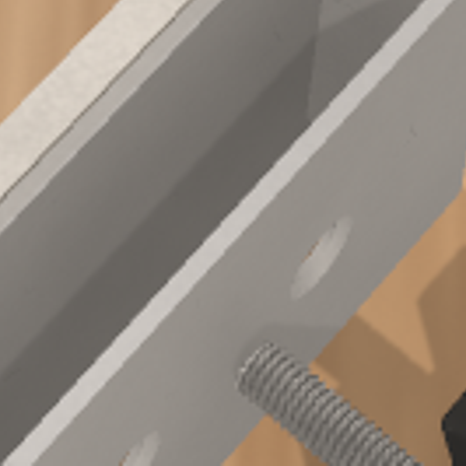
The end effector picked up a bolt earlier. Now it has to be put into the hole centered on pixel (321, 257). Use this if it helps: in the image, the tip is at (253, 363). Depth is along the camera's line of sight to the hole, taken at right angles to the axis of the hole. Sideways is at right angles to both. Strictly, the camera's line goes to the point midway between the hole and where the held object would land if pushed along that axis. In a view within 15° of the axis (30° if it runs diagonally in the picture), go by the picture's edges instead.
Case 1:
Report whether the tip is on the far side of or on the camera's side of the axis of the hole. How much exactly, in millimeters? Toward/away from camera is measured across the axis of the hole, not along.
camera's side, 7 mm
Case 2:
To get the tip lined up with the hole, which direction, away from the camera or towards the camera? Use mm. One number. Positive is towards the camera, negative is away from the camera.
-7
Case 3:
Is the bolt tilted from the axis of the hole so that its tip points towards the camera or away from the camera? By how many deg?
away, 1 degree
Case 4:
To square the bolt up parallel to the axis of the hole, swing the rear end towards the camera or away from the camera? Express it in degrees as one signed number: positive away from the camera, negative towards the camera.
1
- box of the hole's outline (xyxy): [297, 225, 344, 289]
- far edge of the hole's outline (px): (328, 263)
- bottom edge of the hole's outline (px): (298, 289)
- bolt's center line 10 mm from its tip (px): (336, 432)
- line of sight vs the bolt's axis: 75 degrees
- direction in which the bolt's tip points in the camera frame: [-0.72, -0.54, 0.44]
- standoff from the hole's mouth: 2 mm
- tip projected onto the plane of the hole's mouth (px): (234, 348)
